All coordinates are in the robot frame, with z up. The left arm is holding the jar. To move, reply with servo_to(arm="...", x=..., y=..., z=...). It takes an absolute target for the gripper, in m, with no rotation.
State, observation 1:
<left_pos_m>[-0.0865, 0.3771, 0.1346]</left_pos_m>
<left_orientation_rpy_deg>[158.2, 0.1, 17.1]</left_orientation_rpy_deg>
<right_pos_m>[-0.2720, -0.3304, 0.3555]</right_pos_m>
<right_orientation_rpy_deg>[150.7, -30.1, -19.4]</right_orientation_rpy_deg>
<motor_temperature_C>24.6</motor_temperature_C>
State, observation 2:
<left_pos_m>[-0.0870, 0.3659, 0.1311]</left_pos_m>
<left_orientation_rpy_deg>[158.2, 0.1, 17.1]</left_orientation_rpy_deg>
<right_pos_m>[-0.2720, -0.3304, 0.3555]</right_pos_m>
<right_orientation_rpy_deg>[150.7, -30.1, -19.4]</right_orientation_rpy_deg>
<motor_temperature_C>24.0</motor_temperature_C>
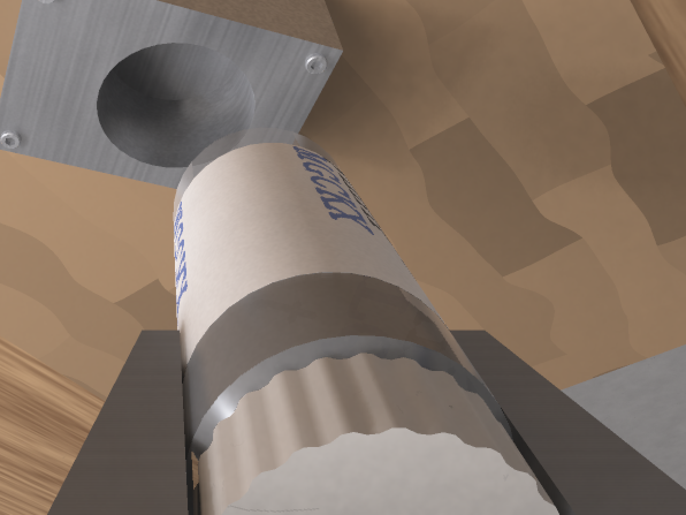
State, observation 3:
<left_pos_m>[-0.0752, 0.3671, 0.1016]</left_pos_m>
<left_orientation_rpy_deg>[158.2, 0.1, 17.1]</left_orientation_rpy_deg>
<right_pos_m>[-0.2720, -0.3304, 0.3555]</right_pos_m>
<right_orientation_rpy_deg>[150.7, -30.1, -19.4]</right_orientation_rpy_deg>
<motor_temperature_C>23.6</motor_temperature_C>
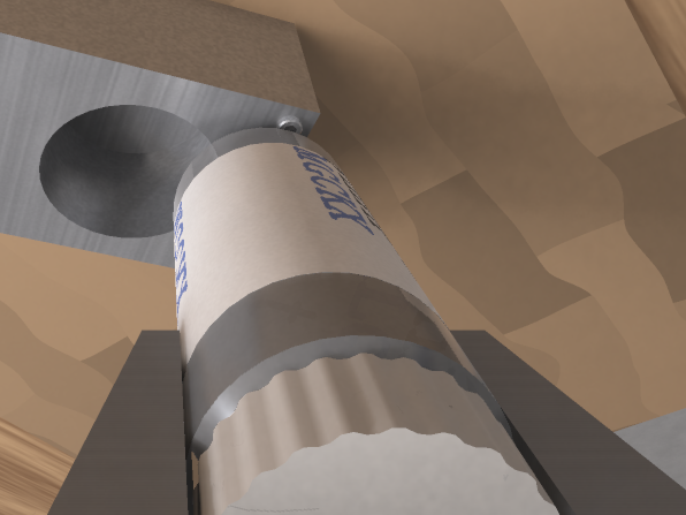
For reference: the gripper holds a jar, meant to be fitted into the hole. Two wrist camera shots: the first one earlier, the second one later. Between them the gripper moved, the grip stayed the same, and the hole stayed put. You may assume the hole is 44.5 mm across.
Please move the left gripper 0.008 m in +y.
servo_to(arm="left", x=-0.0752, y=0.3751, z=0.1016)
